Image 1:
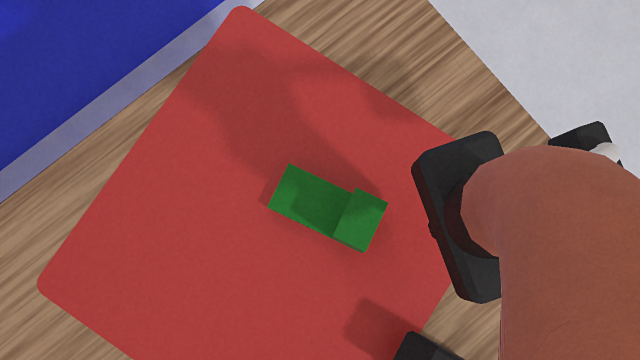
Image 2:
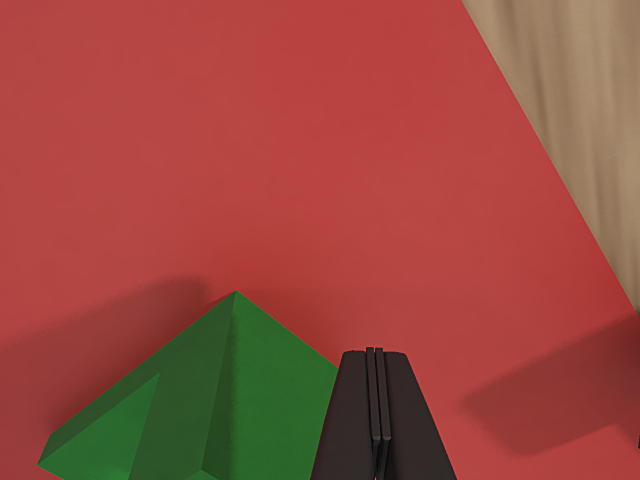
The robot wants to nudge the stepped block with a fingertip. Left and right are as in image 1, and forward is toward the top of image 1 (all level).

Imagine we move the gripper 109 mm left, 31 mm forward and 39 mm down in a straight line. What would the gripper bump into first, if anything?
The stepped block
